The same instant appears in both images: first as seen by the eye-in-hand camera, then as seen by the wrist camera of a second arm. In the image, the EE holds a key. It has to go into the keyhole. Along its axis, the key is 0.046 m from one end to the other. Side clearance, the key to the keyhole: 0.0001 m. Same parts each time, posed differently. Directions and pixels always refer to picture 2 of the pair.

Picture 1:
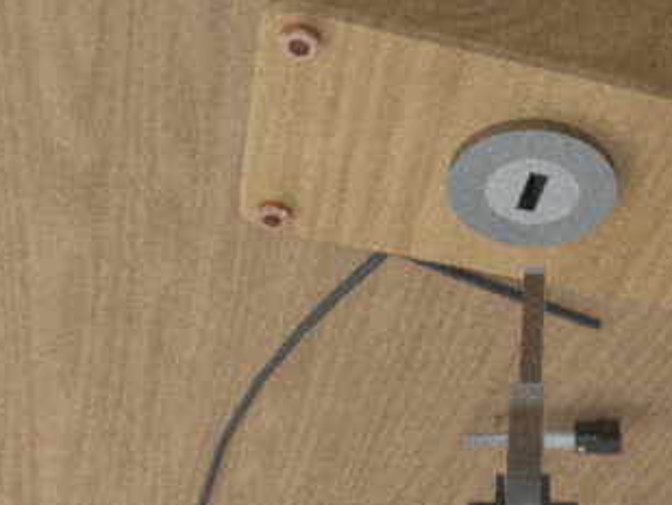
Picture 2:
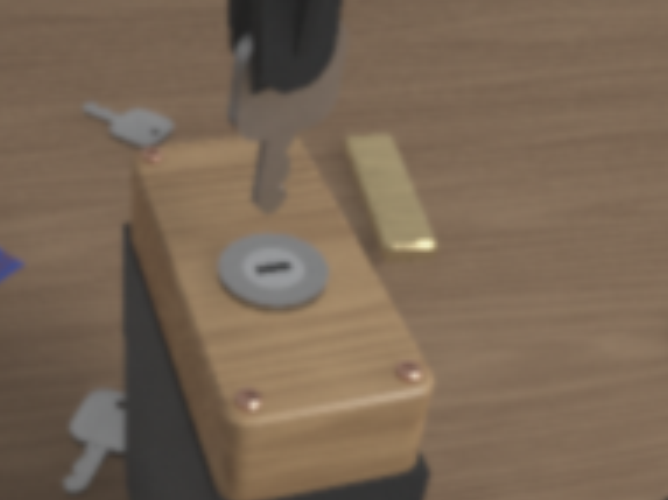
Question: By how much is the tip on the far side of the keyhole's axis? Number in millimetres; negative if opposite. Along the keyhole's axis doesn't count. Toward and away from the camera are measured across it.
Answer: -0.9
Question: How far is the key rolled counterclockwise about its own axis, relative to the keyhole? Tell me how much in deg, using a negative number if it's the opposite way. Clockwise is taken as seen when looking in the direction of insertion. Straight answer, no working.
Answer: 17
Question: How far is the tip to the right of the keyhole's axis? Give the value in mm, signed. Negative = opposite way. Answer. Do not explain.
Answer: -2.5
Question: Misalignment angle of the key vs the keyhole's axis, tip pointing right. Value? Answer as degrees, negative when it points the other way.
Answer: -3
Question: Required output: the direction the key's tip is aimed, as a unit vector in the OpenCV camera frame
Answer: [-0.11, 0.77, 0.62]
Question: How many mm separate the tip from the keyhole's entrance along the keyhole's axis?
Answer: 17.0 mm

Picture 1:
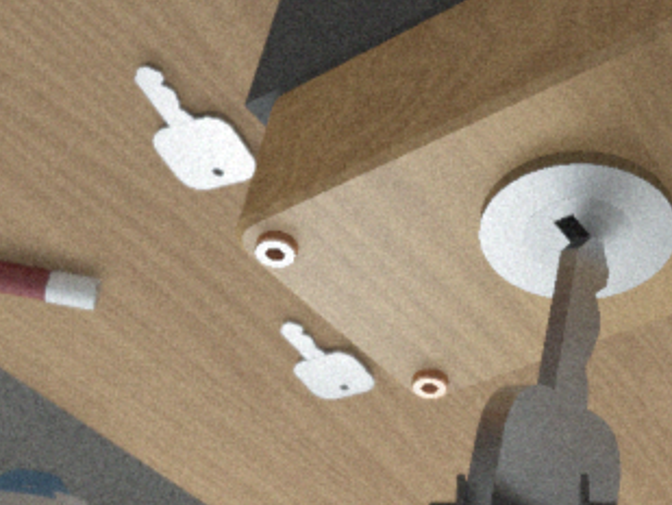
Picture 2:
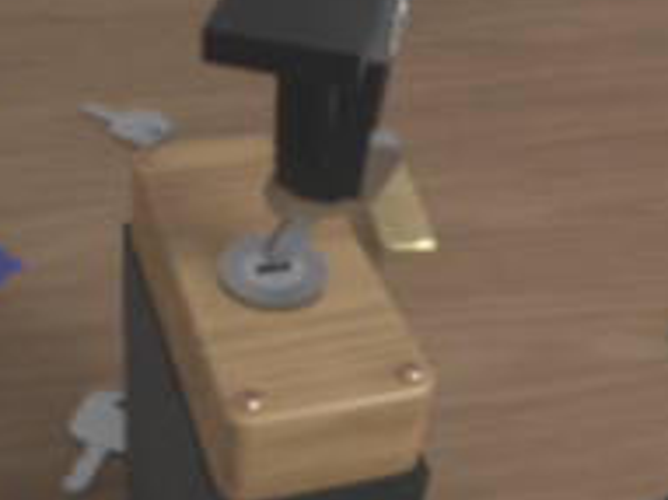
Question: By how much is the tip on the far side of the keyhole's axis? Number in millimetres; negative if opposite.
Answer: 1.4
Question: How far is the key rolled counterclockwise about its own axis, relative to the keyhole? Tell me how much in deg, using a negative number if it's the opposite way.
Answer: 1
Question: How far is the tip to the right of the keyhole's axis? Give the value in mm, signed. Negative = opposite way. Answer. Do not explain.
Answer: 0.1
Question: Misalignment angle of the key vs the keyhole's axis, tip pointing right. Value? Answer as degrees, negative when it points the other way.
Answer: -18
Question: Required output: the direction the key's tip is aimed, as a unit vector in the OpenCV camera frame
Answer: [-0.33, 0.54, 0.77]
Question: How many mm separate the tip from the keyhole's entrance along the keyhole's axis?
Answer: 0.8 mm

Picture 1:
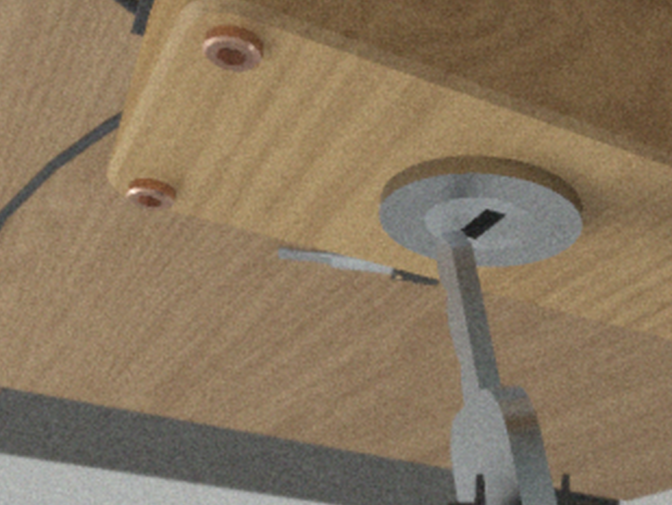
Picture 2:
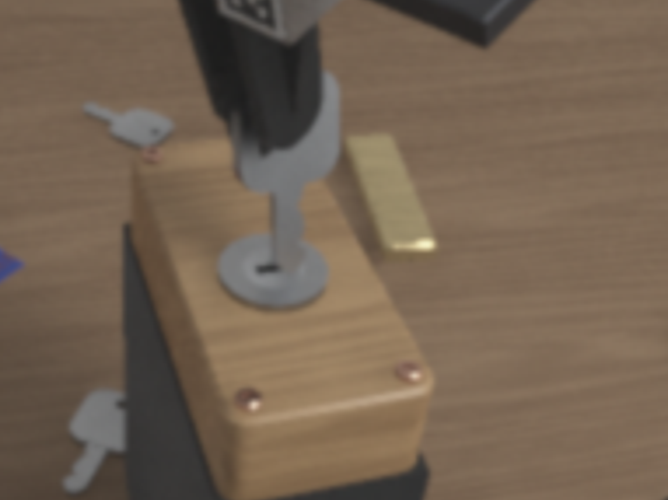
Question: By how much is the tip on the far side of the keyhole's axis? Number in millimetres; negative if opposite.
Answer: -1.6
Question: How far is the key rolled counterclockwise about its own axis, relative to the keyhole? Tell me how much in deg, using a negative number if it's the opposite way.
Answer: 14
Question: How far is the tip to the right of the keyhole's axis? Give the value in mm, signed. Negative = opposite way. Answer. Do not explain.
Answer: 3.6
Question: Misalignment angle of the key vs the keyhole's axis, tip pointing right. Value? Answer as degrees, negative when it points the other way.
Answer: 7
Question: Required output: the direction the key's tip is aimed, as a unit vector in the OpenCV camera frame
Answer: [0.04, 0.91, 0.42]
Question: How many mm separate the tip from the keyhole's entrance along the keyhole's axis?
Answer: 1.1 mm

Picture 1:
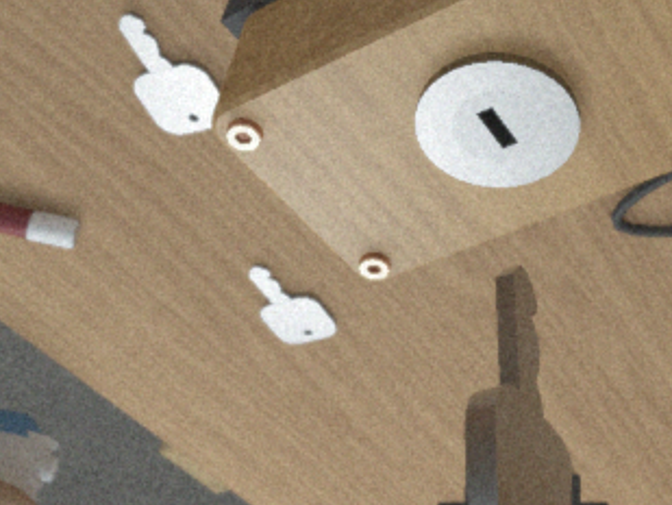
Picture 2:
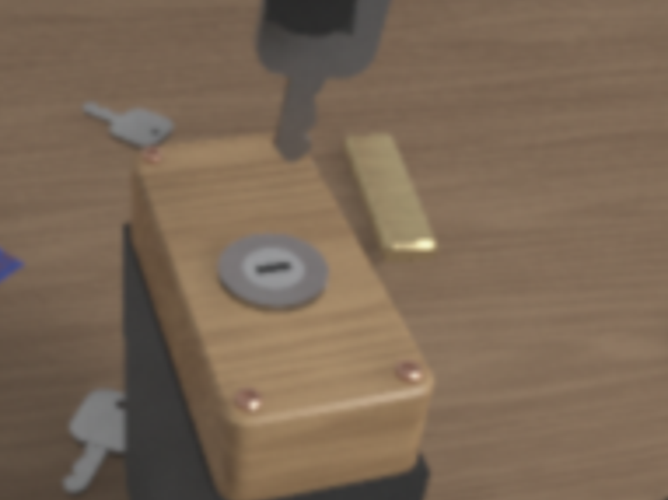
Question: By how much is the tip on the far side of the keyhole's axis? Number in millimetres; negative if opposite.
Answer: 3.2
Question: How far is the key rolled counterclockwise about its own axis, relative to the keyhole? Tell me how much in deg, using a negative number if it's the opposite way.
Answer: -6
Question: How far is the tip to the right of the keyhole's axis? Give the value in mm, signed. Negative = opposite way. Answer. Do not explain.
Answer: 1.2
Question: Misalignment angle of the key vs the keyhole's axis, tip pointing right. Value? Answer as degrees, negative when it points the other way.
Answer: -6
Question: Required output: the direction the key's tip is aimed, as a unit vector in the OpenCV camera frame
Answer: [-0.17, 0.78, 0.60]
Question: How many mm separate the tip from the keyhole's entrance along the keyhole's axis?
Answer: 28.3 mm

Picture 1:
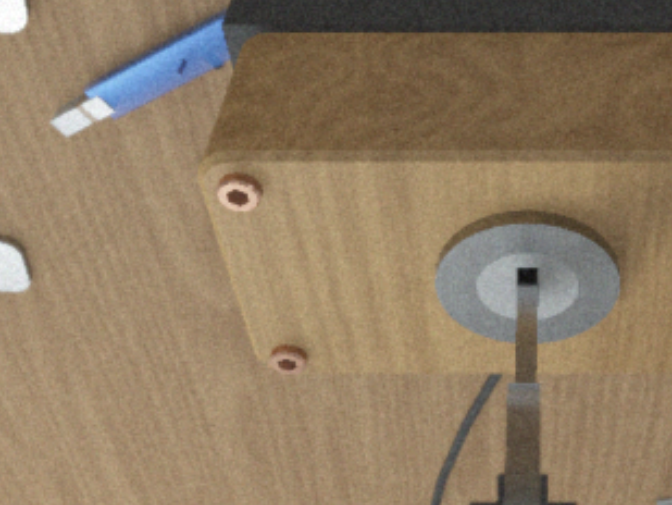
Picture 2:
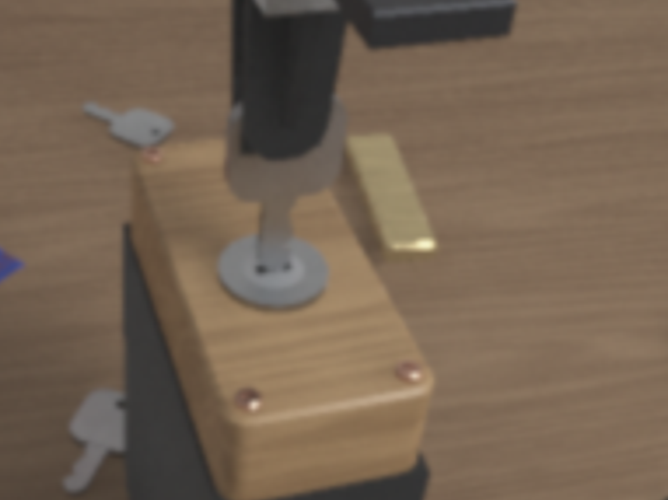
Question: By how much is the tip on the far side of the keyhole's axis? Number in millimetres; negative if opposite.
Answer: 0.0
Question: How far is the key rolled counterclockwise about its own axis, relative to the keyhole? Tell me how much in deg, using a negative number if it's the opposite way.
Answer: 0
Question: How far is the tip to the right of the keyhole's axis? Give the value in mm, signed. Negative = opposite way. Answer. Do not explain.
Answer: 0.0
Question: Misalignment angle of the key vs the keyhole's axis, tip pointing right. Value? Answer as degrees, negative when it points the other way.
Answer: 0
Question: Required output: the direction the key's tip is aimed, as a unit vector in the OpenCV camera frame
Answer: [-0.06, 0.77, 0.64]
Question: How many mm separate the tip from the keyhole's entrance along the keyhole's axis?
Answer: 0.1 mm

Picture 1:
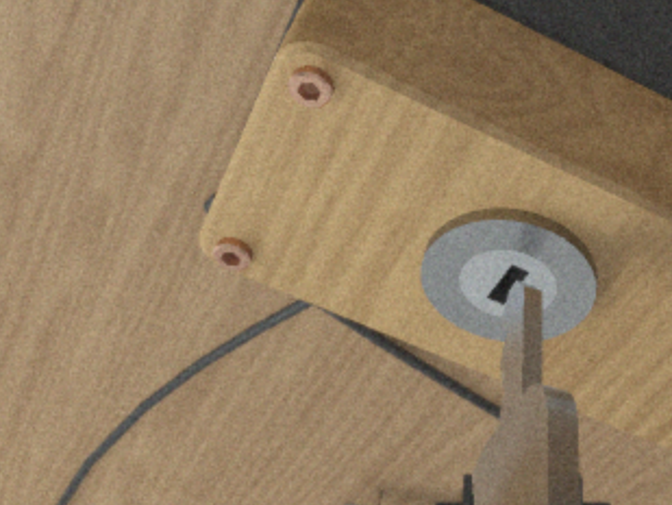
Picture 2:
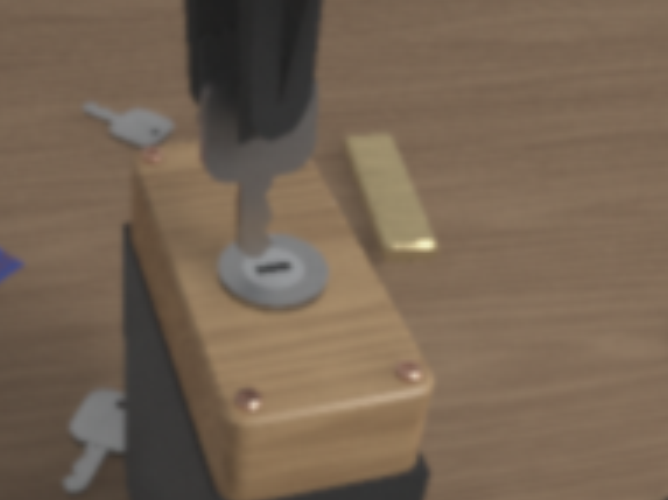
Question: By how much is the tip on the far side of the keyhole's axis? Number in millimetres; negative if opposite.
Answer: -1.4
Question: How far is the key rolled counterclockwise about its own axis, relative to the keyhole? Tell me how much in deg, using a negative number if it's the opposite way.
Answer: 4
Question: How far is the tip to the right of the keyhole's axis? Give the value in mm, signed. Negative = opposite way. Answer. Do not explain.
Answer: -4.6
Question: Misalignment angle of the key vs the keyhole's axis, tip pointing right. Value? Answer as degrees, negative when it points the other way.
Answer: 2
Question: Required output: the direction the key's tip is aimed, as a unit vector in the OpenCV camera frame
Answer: [-0.03, 0.83, 0.56]
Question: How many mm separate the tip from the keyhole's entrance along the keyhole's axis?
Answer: 4.4 mm
